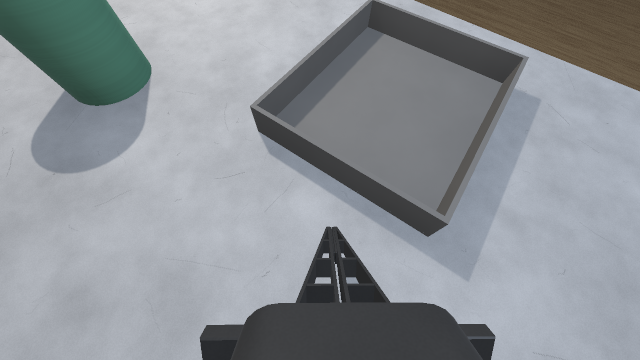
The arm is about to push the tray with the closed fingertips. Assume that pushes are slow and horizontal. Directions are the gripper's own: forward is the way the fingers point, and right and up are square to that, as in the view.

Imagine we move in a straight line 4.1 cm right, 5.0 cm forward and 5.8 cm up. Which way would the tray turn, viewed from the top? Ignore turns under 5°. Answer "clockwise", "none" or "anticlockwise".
none
